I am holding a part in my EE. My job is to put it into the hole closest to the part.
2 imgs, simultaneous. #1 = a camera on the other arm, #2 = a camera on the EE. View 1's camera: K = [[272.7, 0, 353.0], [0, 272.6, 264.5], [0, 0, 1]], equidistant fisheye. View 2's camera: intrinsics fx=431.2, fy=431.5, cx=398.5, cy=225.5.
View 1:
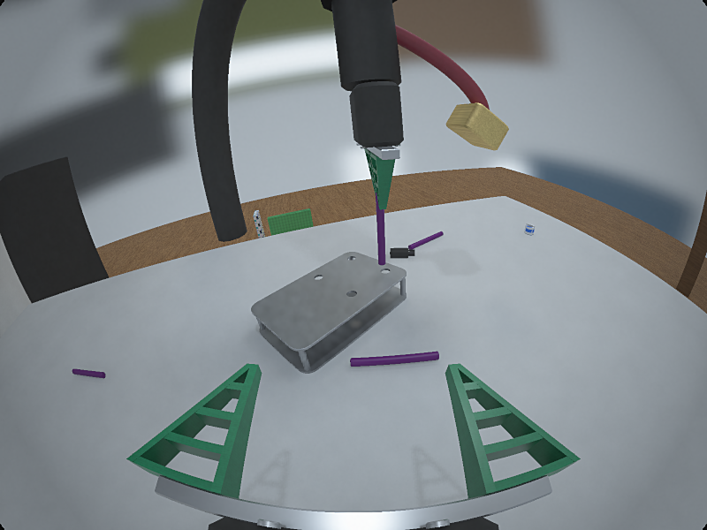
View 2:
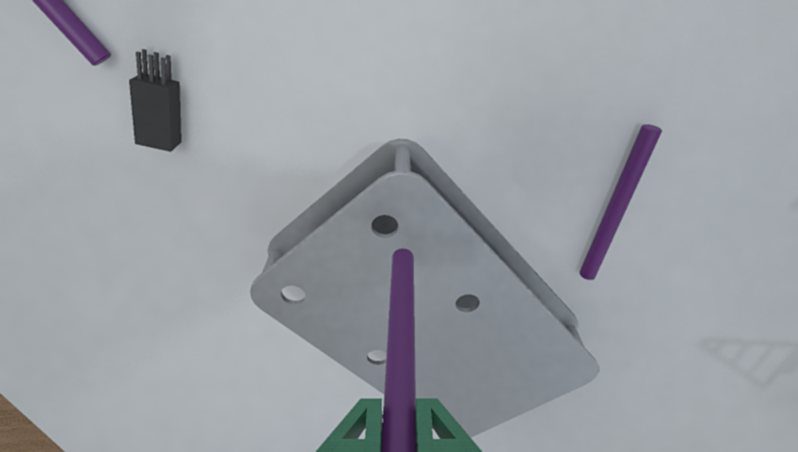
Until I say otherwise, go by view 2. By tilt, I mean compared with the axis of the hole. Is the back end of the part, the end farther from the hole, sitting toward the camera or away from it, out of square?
Toward the camera
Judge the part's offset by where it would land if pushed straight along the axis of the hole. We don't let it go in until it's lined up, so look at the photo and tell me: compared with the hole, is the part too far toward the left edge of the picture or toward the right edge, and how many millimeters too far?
Toward the right edge, 6 mm
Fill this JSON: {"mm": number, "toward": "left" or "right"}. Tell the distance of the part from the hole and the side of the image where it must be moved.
{"mm": 6, "toward": "left"}
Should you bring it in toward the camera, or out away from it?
In toward the camera
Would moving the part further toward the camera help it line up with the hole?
Yes
